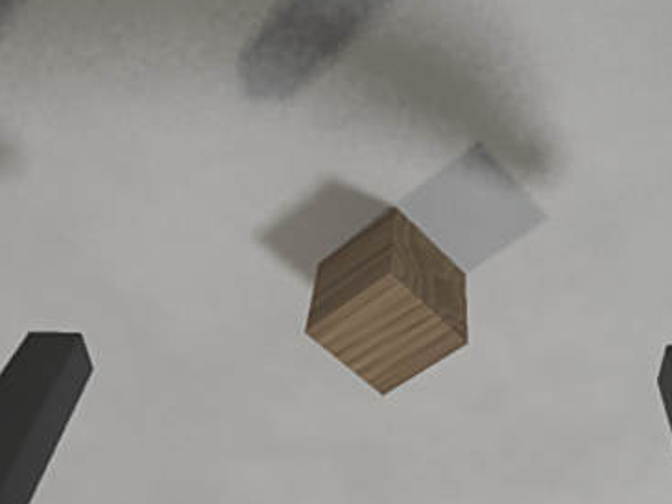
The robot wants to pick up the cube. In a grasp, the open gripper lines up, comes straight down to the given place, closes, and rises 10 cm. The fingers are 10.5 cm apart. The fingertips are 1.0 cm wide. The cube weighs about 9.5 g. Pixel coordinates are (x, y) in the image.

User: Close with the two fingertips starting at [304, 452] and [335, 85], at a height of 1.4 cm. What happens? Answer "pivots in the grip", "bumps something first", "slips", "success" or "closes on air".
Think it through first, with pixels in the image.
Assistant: Way in: clear.
The fingers overlap it by 1.1 cm from their tips.
They meet a corner or a slope.
That's too steep for friction to hold.
Answer: slips
